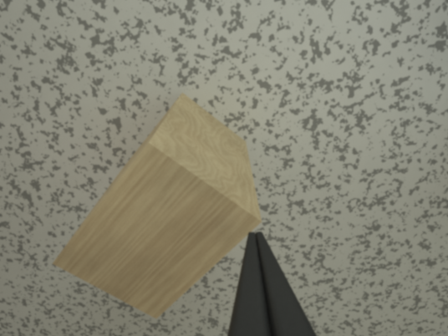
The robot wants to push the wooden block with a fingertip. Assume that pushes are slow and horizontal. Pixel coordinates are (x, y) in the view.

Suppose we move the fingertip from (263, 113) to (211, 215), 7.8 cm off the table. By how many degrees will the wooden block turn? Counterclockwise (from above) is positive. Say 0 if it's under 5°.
-16
